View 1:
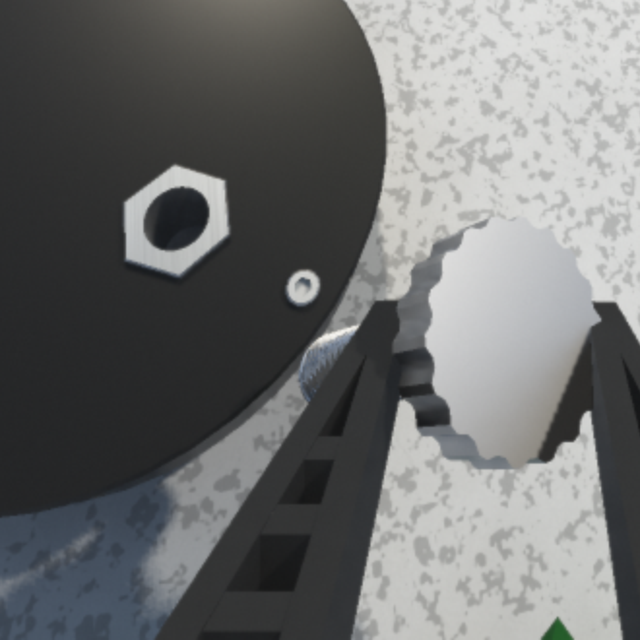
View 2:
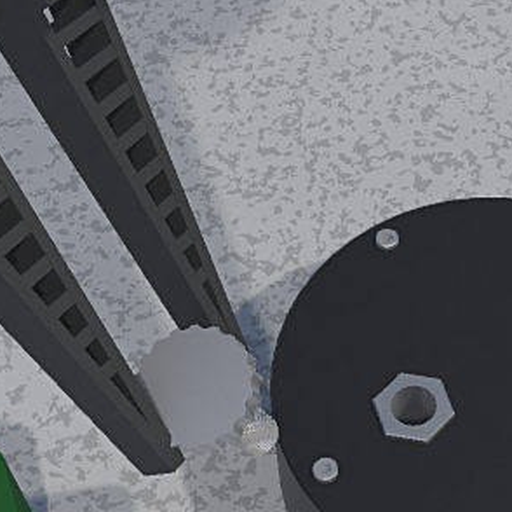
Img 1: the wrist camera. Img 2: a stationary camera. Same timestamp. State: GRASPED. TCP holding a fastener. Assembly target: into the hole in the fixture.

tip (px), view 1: (328, 371)
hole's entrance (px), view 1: (176, 218)
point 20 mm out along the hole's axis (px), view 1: (165, 192)
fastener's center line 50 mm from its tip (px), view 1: (478, 340)
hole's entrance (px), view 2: (413, 405)
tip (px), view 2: (257, 434)
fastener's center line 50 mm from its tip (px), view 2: (204, 394)
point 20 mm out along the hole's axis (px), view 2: (413, 366)
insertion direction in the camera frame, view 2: [-0.05, 0.67, 0.74]
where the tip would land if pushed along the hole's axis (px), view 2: (261, 463)
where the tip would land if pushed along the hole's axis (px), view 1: (324, 377)

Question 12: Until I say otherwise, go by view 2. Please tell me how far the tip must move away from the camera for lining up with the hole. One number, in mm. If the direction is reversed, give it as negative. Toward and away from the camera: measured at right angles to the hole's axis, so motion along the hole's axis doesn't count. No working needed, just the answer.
13.7

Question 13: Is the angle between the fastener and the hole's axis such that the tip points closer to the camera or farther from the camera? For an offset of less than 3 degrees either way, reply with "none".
farther

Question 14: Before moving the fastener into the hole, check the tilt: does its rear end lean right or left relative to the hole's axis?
left

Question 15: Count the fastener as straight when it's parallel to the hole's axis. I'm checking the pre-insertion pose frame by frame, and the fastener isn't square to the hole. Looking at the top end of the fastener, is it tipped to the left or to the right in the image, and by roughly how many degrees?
To the left, about 11°
